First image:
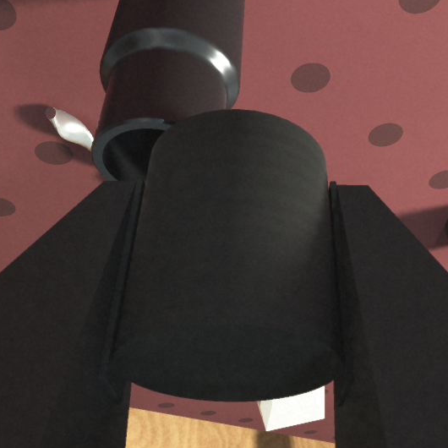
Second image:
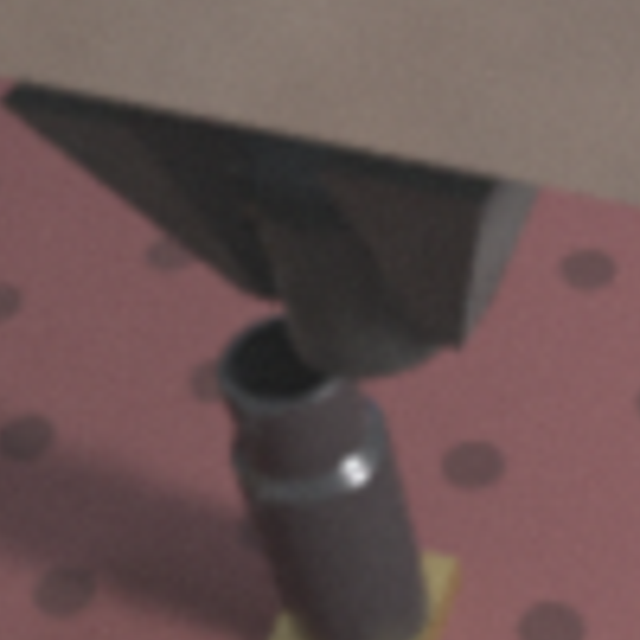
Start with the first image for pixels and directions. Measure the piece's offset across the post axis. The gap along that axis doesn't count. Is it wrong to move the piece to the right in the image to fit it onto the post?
Yes

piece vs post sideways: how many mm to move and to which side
12.0 mm, left

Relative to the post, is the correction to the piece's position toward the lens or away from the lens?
Away from the lens
